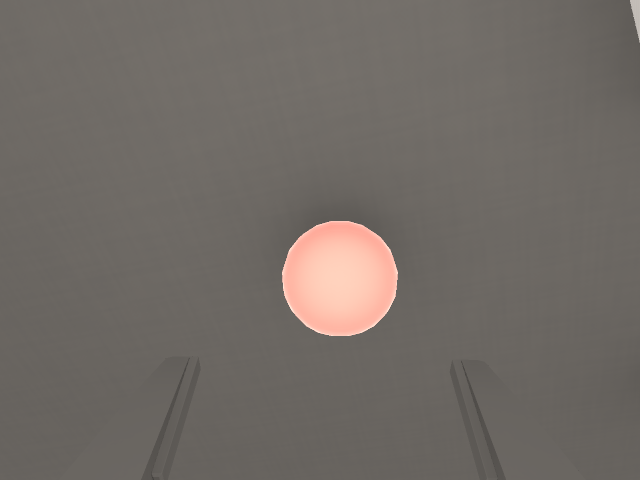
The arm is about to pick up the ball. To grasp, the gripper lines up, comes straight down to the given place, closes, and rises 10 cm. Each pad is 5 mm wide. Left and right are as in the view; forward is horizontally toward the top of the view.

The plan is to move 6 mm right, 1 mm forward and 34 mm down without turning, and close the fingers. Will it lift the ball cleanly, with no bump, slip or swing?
Yes

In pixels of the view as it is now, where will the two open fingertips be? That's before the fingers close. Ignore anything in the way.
(243, 278) and (446, 280)

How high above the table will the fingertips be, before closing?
21 mm
